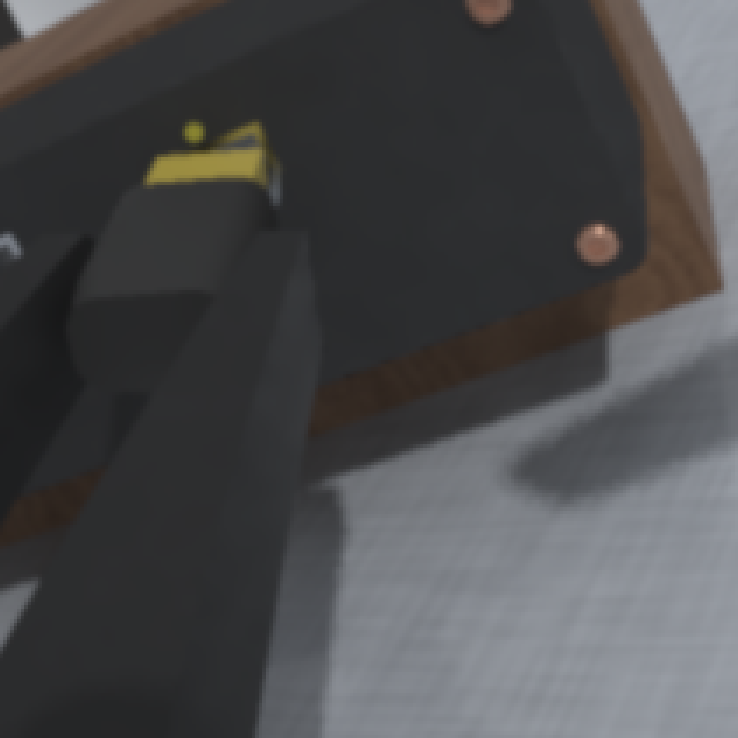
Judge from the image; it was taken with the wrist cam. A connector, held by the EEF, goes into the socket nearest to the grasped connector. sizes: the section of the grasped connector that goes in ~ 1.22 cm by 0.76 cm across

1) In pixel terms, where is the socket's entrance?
[222, 183]

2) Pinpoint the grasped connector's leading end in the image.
[215, 183]

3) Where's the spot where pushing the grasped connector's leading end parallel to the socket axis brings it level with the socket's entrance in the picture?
[219, 176]

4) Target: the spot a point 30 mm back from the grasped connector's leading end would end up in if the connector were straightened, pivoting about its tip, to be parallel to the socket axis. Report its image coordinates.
[140, 312]

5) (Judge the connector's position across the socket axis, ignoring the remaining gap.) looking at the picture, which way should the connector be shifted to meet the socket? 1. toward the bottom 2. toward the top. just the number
1

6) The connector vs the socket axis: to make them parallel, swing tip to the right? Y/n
Yes

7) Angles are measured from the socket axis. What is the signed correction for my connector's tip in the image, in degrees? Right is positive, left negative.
5°

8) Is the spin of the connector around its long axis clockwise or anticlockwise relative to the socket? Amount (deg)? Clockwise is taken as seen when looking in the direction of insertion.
Clockwise, 20 degrees
